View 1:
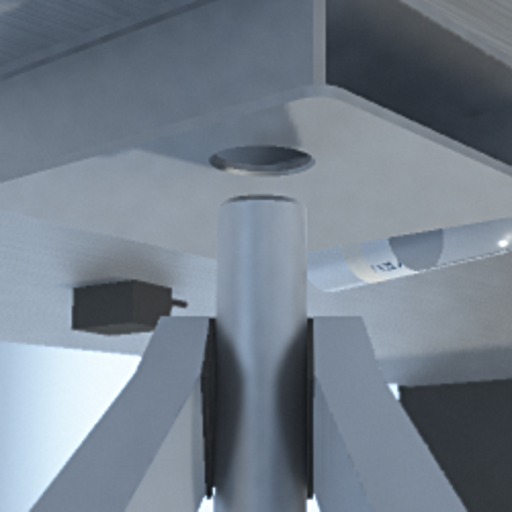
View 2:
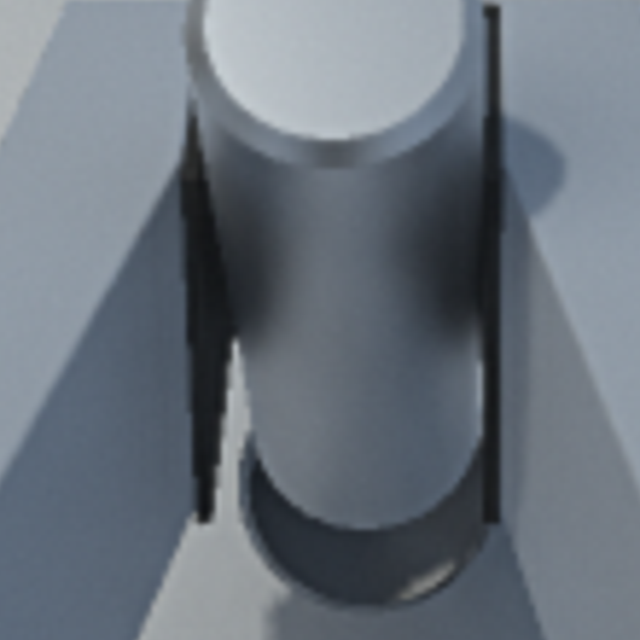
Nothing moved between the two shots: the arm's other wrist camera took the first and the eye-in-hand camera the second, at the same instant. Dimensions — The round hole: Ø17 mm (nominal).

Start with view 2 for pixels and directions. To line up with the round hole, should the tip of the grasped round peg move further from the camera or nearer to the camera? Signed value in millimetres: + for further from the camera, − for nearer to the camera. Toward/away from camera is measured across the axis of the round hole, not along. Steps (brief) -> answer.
View 2: tip at (367,422), round hole at (368,480)
View 1: tip at (262,202), round hole at (262,161)
Let g be the gap along the axis, d the offset away from view 2's camera, and s the offset to the right in view 2
s ≈ 0.3 mm
In view 2 it looks 3.9 mm out along the axis: 0.25 g + 0.97 d = 3.9
In view 1 it looks 7.1 mm out along the axis: 0.96 g + 0.29 d + 0.04 s = 7.1
Solving: g = 6.7 mm, d = 2.3 mm
=> -2.3

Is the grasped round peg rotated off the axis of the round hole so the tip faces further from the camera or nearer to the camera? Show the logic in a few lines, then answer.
If it were straight, the grasped round peg would be seen about 16° from end-on
It's seen about 19° from end-on
Its tail end leans 19 - 16 = 3° further from the camera, so its tip points nearer to the camera
=> nearer
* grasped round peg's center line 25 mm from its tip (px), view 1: (261,346)
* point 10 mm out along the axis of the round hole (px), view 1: (261,217)
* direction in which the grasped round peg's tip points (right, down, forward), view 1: [0.00, -0.98, 0.17]
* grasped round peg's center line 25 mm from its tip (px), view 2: (356,288)
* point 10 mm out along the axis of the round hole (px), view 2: (365,441)
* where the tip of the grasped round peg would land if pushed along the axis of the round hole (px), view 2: (369,448)
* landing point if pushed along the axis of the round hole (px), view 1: (262,165)

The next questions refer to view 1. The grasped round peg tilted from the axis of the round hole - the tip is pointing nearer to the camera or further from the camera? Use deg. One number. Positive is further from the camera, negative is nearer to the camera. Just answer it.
-3

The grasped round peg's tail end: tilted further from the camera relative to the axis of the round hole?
yes
